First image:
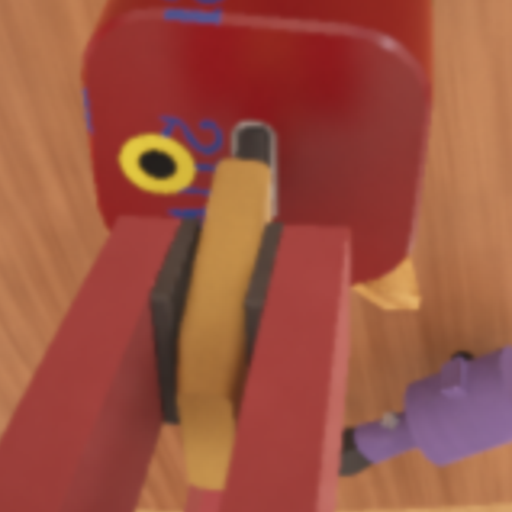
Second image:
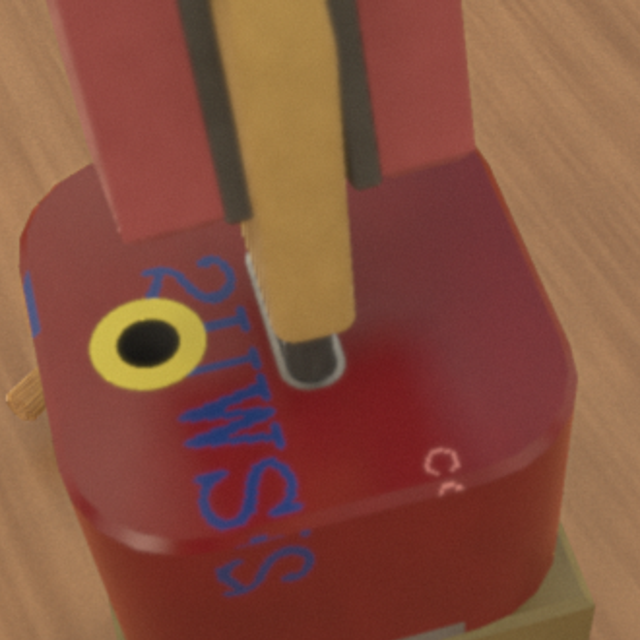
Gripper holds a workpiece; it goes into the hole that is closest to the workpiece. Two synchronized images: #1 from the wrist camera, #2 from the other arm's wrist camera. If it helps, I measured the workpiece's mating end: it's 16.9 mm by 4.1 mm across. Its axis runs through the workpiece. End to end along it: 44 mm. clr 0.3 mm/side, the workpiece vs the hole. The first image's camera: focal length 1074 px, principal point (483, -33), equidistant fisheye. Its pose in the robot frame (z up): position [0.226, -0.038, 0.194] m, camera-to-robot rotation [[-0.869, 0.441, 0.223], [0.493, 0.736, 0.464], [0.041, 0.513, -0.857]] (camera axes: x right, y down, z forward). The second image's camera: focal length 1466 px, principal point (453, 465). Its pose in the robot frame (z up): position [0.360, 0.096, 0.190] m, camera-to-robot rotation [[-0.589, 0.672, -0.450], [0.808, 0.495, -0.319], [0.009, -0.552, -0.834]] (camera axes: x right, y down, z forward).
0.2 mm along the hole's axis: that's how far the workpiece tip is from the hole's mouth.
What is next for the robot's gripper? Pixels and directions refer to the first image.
It's lined up and straight, so push it straight in.

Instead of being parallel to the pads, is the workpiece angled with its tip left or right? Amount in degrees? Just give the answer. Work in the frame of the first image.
0 deg

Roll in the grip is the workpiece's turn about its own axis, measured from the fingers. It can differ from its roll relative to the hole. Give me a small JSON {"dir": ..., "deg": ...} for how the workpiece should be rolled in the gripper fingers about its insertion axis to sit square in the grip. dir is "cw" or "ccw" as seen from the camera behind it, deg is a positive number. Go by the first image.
{"dir": "ccw", "deg": 3}

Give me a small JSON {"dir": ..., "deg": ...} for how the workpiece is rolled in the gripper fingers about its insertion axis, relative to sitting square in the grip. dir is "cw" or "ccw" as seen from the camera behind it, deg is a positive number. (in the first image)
{"dir": "cw", "deg": 3}
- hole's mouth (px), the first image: (254, 174)
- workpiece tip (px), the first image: (254, 175)
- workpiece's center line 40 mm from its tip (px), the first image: (213, 413)
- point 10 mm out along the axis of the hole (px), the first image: (244, 224)
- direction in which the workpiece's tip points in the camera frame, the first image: [-0.04, -0.51, 0.86]
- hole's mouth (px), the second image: (294, 309)
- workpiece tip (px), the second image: (294, 310)
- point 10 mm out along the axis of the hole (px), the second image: (284, 235)
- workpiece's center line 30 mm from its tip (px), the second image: (262, 54)
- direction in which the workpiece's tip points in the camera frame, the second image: [-0.01, 0.55, 0.83]
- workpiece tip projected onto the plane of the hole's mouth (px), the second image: (294, 311)
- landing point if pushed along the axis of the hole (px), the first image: (254, 175)

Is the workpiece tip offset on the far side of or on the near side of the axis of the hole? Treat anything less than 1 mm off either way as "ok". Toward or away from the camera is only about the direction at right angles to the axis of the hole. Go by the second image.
ok

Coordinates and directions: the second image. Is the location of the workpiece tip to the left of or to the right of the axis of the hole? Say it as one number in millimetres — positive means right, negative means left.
0
